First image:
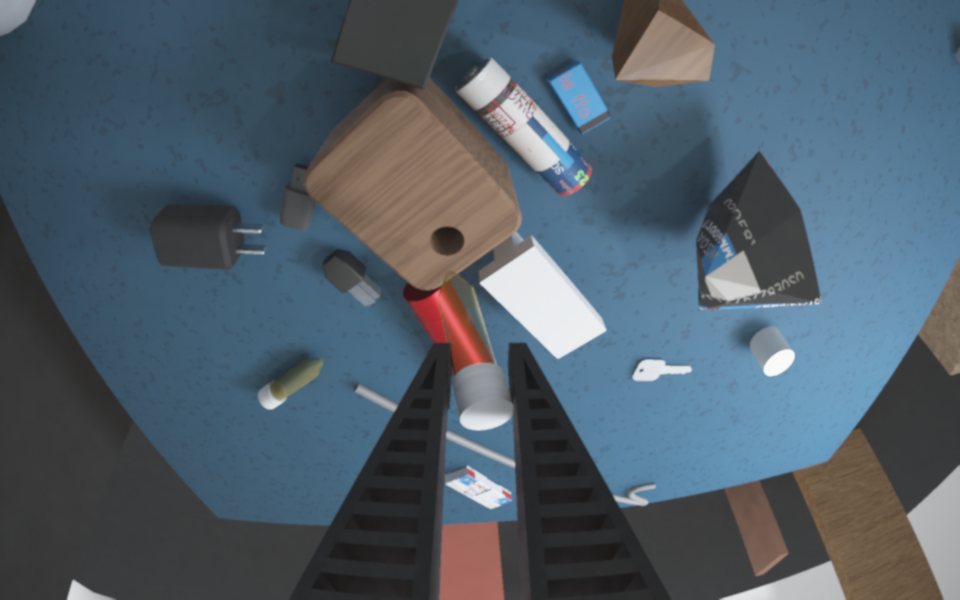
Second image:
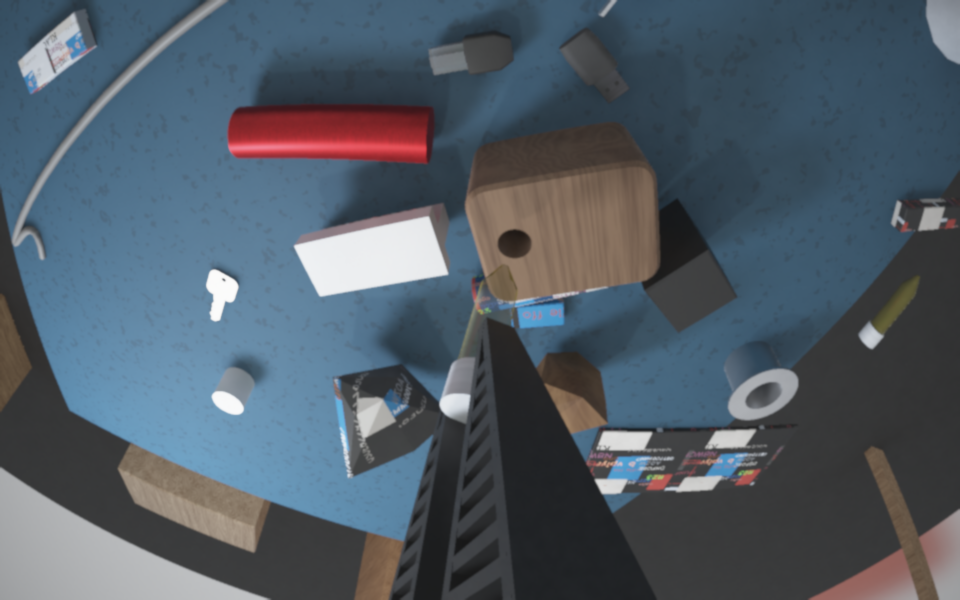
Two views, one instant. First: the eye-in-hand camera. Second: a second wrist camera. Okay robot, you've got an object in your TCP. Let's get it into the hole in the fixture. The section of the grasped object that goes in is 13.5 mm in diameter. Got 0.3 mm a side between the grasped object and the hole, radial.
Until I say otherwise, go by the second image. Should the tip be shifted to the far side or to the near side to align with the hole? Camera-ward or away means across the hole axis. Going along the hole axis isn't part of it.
Far side
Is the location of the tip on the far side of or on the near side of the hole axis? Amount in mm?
1 mm to the near side
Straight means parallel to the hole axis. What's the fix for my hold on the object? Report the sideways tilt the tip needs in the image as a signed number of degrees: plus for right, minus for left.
-9°
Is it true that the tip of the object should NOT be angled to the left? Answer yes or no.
no
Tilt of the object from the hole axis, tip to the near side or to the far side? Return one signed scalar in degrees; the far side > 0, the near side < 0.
-6
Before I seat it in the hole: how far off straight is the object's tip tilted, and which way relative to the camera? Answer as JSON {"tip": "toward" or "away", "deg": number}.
{"tip": "toward", "deg": 6}
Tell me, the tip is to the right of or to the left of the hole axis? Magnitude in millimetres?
4 mm left
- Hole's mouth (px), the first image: [447, 241]
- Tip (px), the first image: [450, 274]
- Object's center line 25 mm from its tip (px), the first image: [462, 321]
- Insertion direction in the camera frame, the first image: [-0.06, -0.63, 0.78]
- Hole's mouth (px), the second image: [514, 244]
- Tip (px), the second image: [504, 267]
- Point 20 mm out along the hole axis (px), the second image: [514, 272]
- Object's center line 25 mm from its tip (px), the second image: [492, 315]
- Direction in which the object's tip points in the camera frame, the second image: [0.20, -0.69, 0.69]
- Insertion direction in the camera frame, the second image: [0.06, -0.63, 0.78]
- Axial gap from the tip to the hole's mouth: 18 mm
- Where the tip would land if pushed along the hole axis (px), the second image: [505, 242]
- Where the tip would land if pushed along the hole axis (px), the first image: [450, 248]
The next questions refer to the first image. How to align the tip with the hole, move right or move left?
Left
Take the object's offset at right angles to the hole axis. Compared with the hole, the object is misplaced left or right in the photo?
Right
